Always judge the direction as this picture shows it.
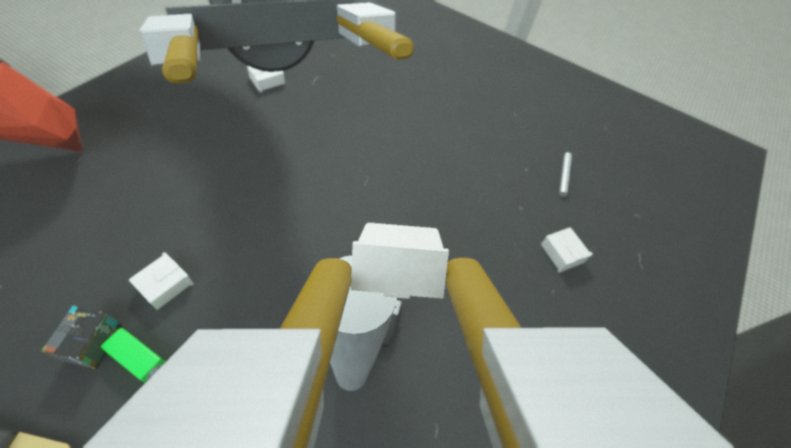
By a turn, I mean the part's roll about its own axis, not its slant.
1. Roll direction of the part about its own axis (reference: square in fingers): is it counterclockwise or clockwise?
Clockwise
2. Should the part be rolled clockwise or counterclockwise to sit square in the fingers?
Counterclockwise
